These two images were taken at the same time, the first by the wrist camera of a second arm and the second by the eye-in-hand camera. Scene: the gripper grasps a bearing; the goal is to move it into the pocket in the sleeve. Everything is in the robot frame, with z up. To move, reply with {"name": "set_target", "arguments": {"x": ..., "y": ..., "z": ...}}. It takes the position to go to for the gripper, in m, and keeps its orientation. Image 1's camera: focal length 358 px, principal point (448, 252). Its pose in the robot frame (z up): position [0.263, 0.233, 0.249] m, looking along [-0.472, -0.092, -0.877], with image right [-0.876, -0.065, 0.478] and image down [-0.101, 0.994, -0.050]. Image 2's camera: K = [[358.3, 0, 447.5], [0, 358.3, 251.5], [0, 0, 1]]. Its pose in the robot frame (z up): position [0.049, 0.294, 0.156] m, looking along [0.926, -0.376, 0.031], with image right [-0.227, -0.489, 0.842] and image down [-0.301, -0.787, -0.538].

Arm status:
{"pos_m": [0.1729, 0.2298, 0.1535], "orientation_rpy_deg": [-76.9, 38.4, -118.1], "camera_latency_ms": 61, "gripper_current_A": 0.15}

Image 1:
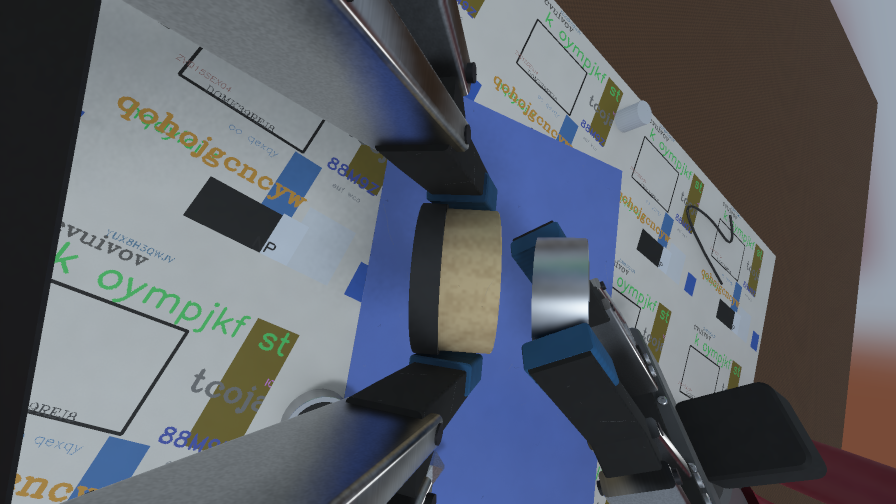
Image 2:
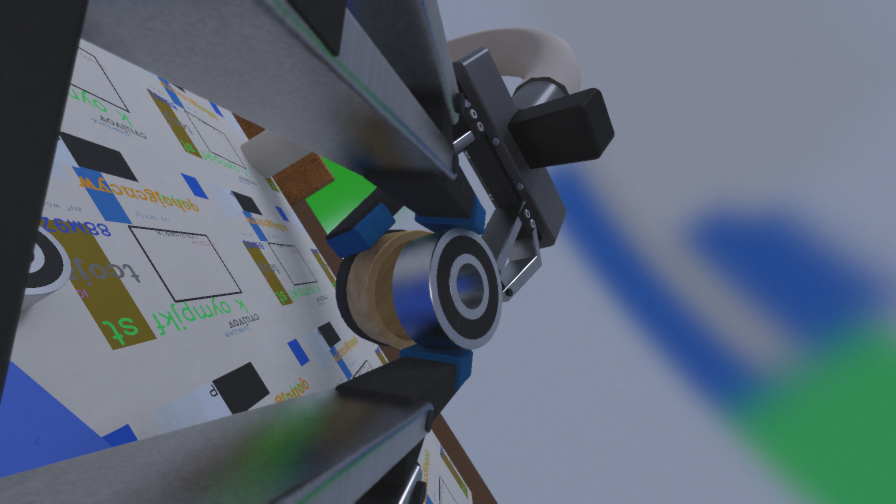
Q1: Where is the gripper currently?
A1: [0.1729, 0.2298, 0.1535]
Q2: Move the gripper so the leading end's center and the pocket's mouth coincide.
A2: {"name": "set_target", "arguments": {"x": 0.1889, "y": 0.2258, "z": 0.1481}}
